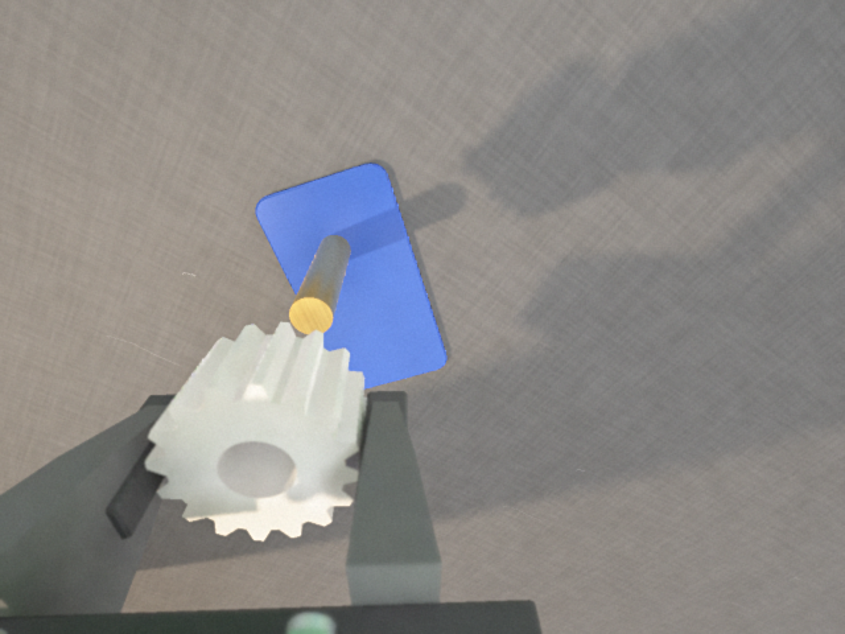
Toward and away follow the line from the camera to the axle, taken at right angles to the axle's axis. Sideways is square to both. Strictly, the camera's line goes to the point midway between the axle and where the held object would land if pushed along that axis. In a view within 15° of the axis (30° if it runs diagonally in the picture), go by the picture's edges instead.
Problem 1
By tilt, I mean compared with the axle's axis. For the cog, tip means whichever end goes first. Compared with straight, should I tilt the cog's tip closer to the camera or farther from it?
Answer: Closer to the camera.
